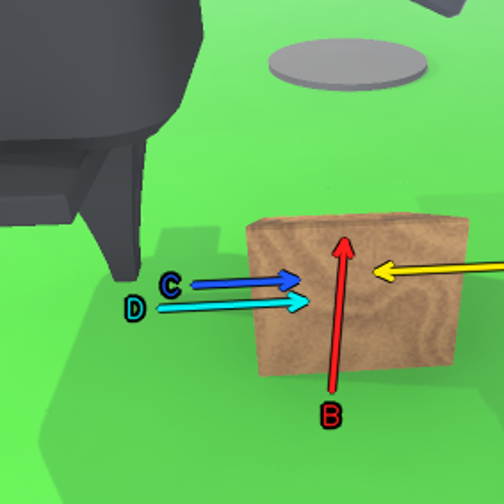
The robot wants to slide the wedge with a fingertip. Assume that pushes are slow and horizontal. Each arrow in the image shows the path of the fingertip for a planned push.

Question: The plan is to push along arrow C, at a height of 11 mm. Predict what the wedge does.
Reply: It slides along with almost no turn.
